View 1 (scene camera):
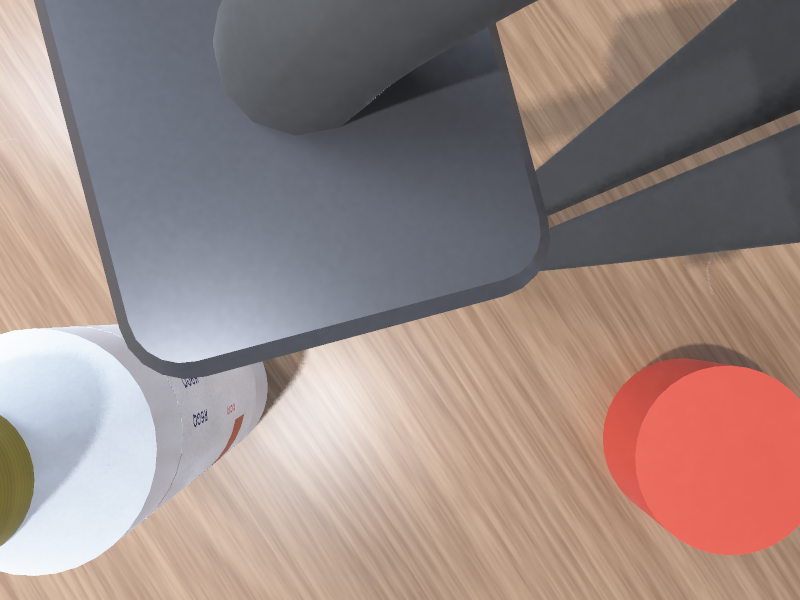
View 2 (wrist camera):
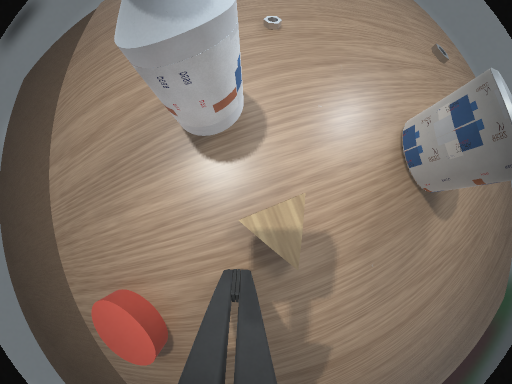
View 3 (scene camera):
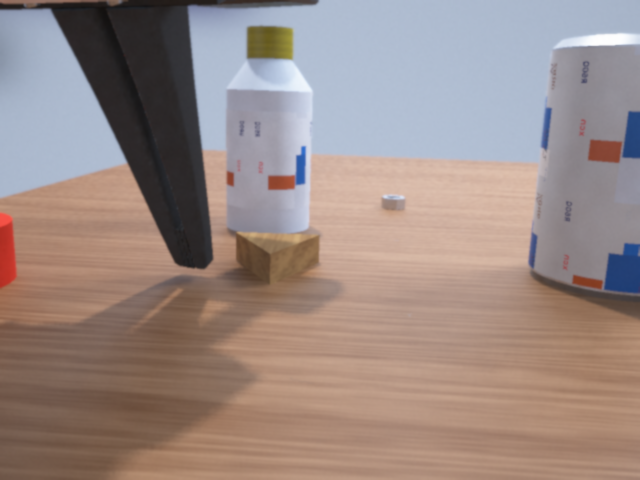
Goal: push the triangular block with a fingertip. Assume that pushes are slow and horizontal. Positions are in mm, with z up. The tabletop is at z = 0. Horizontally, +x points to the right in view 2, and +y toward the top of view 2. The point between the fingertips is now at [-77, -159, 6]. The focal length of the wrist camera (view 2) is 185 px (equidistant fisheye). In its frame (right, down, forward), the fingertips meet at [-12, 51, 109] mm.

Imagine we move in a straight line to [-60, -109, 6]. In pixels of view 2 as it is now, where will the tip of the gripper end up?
[264, 194]

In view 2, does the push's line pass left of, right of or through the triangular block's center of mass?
Left of it

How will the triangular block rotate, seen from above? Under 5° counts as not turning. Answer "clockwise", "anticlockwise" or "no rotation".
clockwise

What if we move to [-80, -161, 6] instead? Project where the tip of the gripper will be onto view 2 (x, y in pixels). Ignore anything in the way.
[231, 275]
